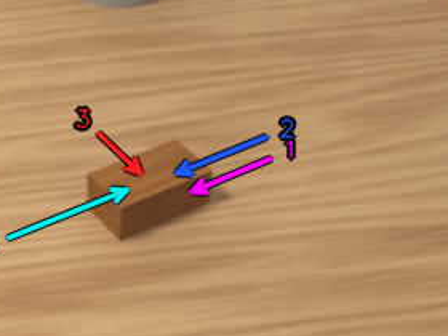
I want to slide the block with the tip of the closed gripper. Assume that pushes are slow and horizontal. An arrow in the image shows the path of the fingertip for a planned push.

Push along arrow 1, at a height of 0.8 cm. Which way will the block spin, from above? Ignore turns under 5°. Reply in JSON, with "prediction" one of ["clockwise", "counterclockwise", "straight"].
{"prediction": "clockwise"}
